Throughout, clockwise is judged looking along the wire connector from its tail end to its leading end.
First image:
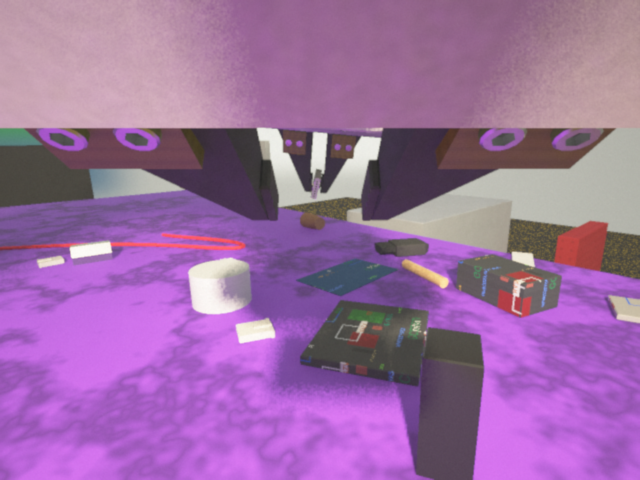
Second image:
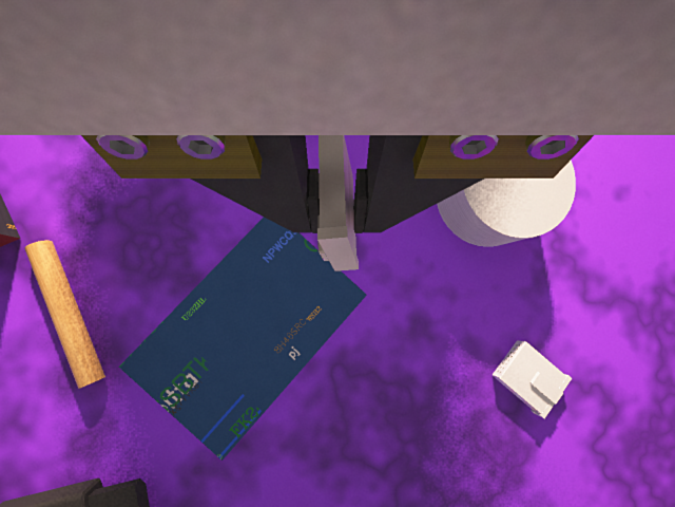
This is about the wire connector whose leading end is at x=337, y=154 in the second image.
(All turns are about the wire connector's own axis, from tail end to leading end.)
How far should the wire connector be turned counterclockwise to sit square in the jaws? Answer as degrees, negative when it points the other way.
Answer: -9
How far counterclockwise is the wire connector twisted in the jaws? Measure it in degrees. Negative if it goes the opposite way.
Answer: 9
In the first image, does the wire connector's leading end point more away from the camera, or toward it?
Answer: toward
